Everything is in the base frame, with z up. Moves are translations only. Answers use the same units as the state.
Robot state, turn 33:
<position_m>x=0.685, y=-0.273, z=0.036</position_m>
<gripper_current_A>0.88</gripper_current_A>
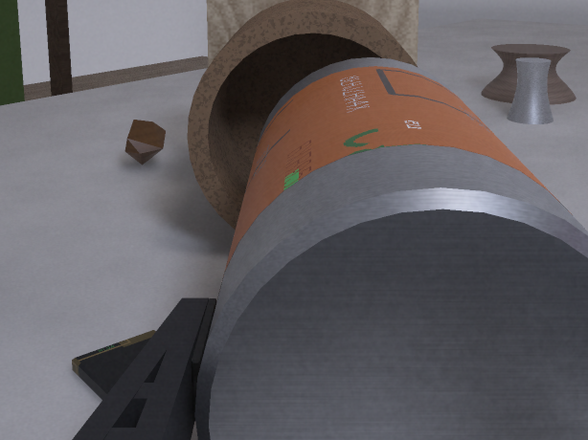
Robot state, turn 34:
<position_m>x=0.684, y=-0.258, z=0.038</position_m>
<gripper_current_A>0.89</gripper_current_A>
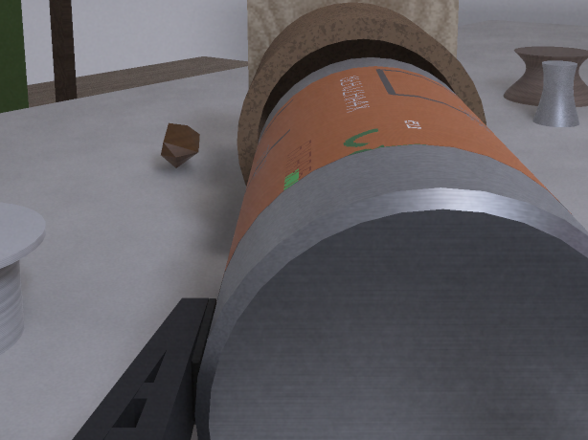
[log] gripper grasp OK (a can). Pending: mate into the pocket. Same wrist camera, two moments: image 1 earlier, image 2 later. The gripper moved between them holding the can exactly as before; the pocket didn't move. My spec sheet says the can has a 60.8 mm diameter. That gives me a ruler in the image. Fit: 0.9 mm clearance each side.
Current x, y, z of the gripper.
x=0.684, y=-0.258, z=0.038
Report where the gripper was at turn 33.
x=0.685, y=-0.273, z=0.036
